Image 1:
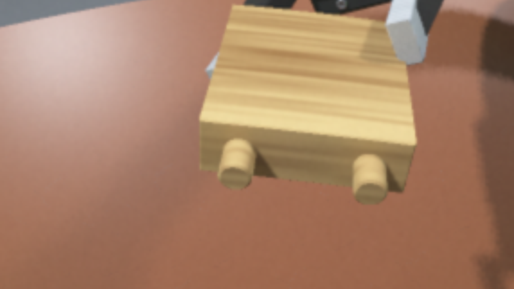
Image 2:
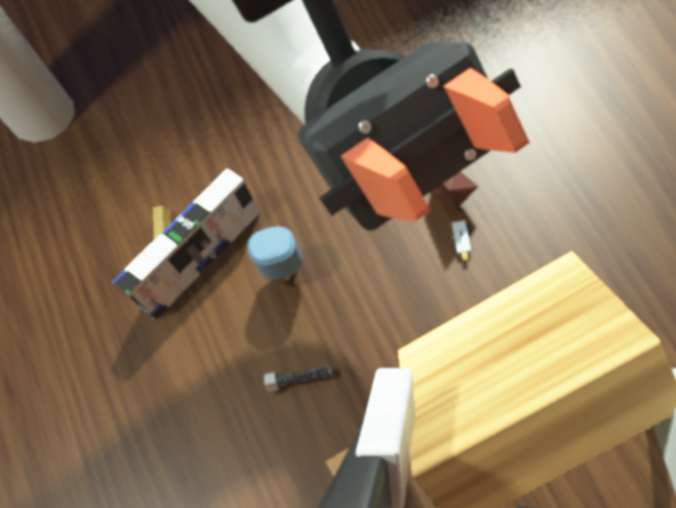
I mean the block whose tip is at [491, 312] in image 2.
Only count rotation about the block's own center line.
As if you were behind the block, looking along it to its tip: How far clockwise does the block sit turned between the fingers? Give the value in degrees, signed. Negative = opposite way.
-28

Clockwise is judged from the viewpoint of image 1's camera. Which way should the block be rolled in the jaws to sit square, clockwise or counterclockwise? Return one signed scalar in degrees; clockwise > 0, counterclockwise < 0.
-28
